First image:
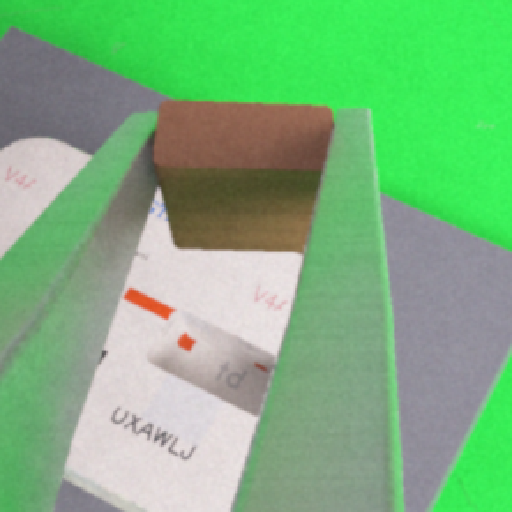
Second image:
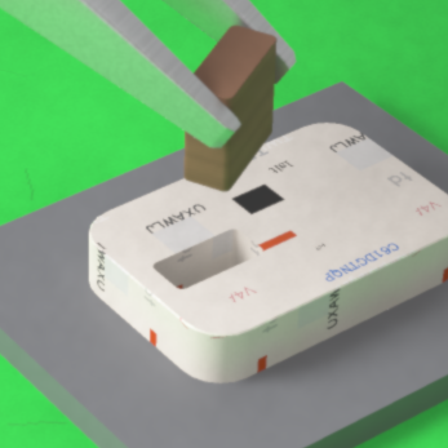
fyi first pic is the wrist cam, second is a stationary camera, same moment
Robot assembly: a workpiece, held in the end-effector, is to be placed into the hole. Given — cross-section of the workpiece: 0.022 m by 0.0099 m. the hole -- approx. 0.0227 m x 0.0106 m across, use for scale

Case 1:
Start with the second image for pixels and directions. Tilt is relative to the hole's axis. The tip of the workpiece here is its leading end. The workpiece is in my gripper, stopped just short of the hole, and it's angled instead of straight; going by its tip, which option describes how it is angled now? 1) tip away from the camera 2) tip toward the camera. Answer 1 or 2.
1
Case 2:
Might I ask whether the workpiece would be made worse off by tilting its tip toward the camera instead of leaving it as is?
No
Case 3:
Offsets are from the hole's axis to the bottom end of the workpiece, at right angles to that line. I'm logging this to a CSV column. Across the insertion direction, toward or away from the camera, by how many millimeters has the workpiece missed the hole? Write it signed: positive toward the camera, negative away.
11.6
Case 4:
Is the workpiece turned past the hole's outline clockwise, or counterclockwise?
counterclockwise
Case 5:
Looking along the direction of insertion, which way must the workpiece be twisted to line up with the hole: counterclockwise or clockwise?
clockwise
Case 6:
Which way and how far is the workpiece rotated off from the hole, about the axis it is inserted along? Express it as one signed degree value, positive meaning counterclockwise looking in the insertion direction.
+27°
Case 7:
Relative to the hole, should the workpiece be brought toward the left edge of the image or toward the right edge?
It should be brought toward the left edge.
